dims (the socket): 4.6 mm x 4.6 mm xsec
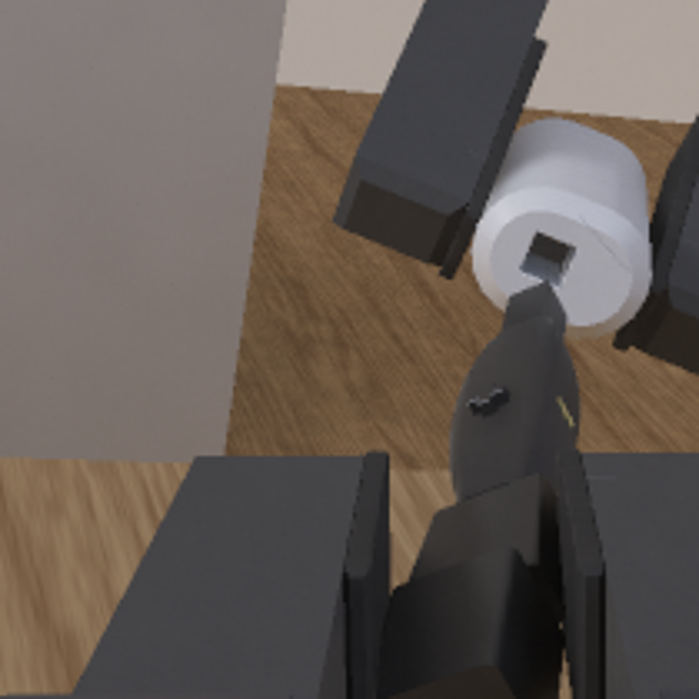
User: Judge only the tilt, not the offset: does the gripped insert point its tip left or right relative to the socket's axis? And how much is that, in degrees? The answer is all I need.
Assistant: 1 degree right
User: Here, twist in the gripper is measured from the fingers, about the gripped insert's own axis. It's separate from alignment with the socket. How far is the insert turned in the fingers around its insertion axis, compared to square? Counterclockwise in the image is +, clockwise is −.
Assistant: 26°
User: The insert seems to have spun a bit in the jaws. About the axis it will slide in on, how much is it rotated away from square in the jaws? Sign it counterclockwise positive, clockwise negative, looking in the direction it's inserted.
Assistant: 26°
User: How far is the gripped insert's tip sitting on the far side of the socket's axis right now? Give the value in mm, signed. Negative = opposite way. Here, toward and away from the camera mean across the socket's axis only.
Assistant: 2.0
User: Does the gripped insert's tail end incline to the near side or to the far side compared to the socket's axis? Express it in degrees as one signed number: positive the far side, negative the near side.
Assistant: 8
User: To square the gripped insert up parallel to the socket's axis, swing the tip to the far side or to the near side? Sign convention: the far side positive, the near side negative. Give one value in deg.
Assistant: 8
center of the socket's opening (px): (548, 259)
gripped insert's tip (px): (538, 305)
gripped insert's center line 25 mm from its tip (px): (515, 422)
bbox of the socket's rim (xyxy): [519, 231, 577, 287]
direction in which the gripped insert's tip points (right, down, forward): [0.14, -0.40, 0.91]
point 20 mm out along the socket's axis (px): (540, 316)
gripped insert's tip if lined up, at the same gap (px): (544, 286)
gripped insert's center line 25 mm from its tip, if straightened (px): (526, 389)
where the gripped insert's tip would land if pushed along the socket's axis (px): (542, 277)
